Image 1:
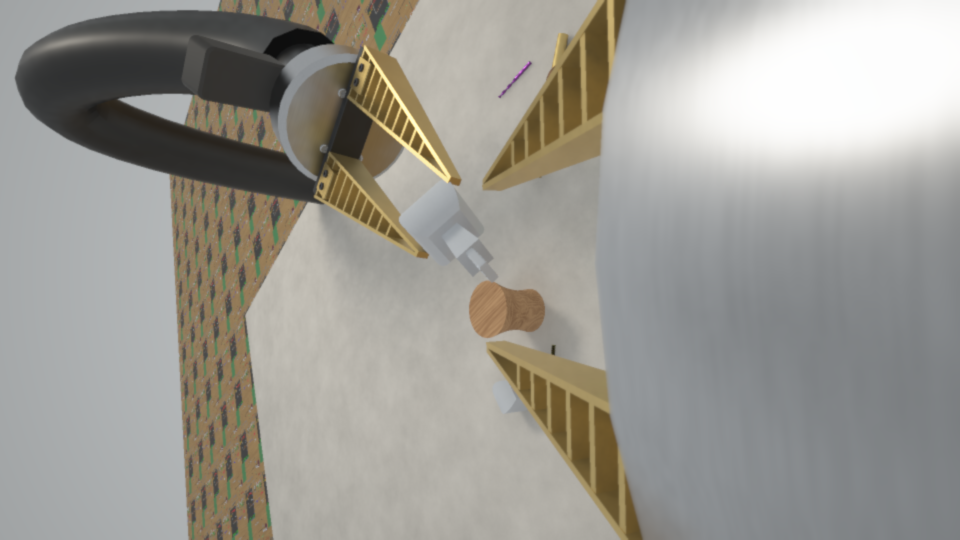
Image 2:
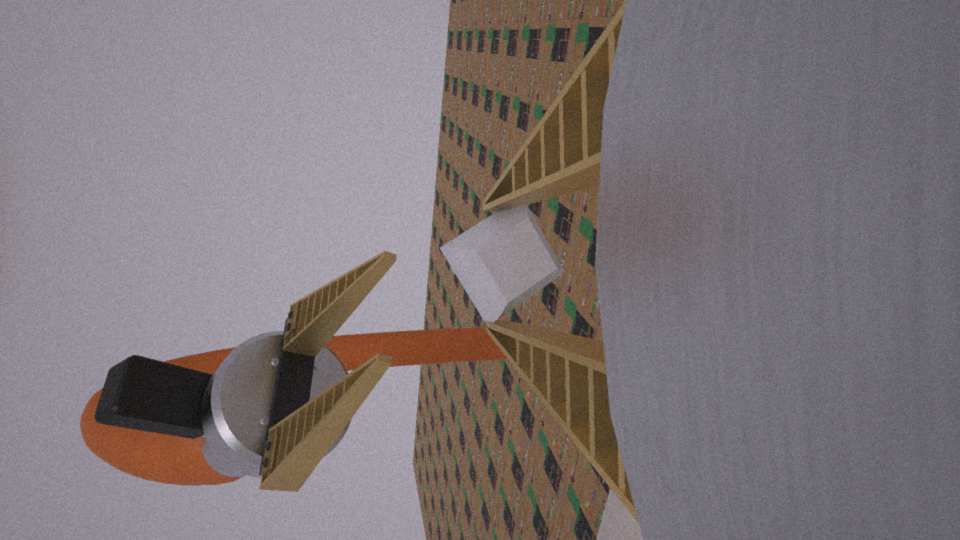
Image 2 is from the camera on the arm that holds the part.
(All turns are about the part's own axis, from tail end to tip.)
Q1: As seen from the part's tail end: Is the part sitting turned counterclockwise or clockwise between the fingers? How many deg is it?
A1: Counterclockwise, 31°
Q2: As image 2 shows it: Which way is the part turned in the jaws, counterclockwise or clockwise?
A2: Counterclockwise
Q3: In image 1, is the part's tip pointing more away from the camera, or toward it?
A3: Toward
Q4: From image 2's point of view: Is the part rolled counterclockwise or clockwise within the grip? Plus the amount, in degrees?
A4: Counterclockwise, 31°
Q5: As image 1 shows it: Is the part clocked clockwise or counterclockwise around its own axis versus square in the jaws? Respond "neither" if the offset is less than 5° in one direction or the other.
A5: Clockwise
